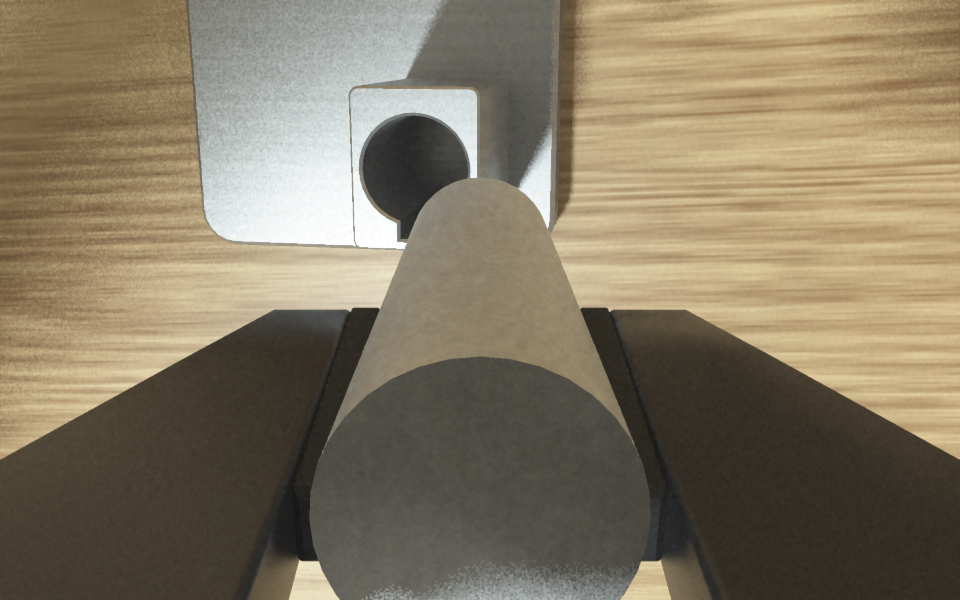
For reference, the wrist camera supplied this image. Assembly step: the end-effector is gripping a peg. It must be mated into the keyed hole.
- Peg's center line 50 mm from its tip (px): (480, 401)
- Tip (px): (480, 246)
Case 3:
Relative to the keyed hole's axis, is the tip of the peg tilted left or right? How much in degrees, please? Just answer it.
Left, 9 degrees
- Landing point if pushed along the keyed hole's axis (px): (516, 196)
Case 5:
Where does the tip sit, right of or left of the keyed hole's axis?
Right
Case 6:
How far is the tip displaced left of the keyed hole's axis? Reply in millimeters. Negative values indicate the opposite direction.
-16
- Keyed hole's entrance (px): (414, 170)
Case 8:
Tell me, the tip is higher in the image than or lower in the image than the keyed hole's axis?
Lower
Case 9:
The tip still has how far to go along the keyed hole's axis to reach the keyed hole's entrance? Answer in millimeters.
Unclear from nearly end-on: about 29 to 44 mm. A look from the side would settle it.
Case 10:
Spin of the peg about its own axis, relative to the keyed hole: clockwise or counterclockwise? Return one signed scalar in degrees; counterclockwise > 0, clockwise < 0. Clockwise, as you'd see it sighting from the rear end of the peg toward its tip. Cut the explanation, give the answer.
0
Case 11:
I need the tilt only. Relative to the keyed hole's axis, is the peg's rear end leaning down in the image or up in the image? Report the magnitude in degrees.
Up, 1 degree
